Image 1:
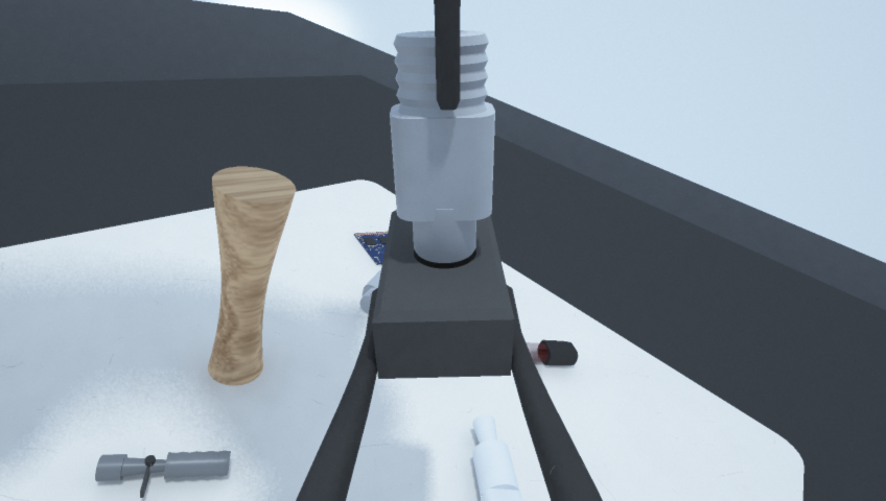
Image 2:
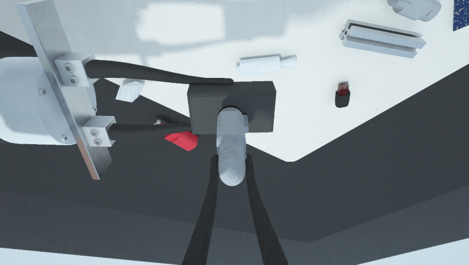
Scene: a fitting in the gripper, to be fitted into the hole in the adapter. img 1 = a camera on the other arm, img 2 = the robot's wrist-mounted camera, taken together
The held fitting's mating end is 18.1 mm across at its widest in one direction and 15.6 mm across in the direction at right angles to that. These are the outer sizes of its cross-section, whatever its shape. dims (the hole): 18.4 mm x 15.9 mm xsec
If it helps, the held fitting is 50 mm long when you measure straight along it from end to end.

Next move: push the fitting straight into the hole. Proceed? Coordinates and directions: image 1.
Yes. It's lined up and straight, so guide it straight in.
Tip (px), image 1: [444, 247]
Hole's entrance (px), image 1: [444, 252]
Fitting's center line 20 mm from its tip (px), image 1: [443, 172]
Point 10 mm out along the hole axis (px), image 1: [444, 216]
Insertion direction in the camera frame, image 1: [0.02, 0.87, 0.50]
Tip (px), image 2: [230, 117]
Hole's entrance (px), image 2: [230, 116]
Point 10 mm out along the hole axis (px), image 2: [230, 125]
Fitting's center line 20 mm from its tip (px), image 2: [231, 136]
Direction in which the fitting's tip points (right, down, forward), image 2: [-0.03, -0.57, 0.82]
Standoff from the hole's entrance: 0.13 cm
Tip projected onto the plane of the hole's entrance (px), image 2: [230, 116]
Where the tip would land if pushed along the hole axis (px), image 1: [444, 252]
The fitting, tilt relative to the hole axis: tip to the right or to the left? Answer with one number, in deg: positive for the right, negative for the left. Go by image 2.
0.0
